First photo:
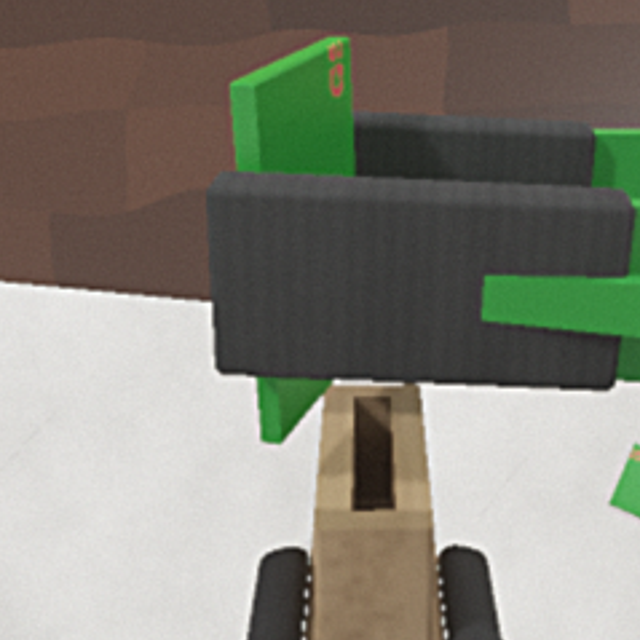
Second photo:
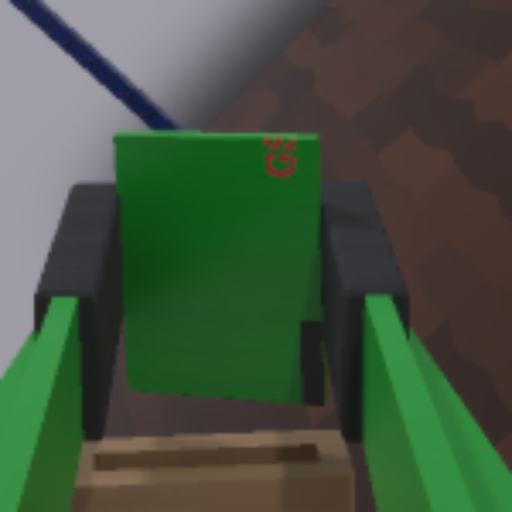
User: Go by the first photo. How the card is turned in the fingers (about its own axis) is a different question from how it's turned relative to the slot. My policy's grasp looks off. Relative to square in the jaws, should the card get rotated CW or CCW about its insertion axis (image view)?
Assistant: CCW
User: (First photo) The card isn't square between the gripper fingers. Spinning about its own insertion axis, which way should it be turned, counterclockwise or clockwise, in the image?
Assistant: counterclockwise
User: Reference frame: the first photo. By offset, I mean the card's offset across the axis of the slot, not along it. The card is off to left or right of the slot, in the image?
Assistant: Left
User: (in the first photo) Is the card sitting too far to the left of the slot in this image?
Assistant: Yes
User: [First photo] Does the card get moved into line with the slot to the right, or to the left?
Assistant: right
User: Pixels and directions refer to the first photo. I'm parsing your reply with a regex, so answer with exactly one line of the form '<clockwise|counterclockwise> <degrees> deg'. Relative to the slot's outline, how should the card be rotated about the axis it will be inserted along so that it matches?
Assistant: counterclockwise 18 deg
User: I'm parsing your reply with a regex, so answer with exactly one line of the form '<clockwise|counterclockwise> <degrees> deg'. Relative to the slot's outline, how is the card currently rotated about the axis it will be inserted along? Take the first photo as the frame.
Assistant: clockwise 18 deg
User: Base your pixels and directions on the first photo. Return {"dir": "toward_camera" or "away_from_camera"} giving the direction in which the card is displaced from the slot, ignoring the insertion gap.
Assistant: {"dir": "away_from_camera"}
